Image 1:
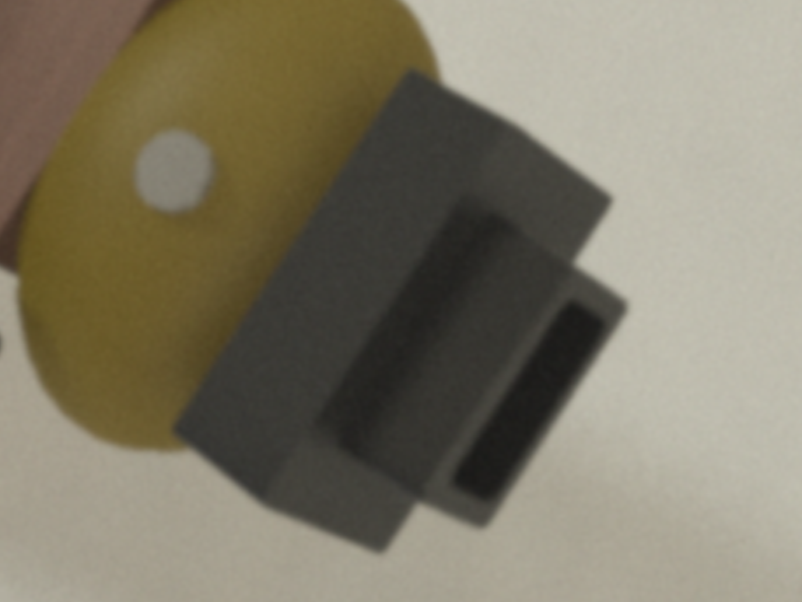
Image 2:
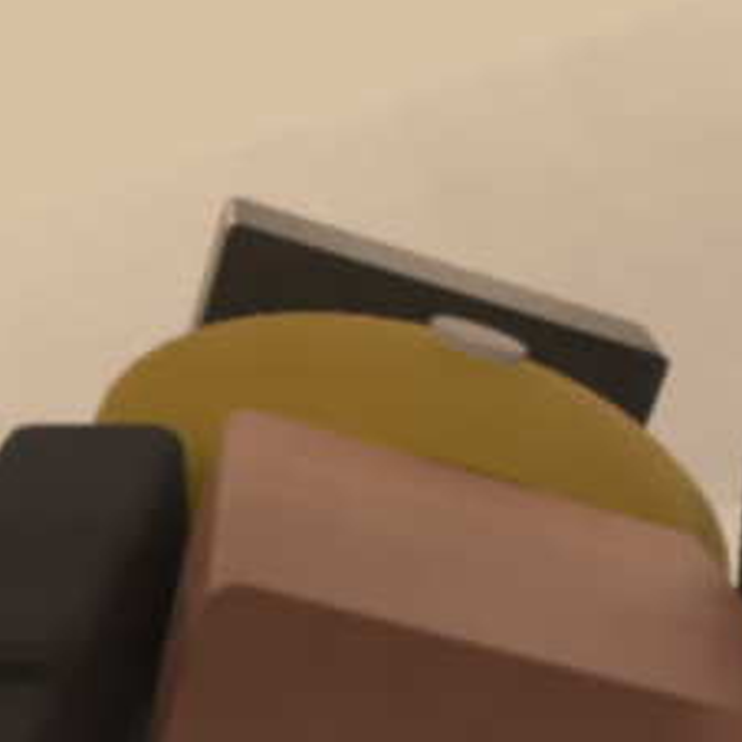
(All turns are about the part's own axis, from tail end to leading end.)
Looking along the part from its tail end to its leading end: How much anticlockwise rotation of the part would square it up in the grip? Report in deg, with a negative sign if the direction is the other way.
+18.6
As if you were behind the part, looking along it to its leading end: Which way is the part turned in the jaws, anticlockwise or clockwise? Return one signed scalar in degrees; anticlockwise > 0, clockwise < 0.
-18.6
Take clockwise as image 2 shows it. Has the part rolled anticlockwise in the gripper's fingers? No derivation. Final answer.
No
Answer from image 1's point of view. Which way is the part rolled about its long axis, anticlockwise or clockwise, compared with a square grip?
Anticlockwise
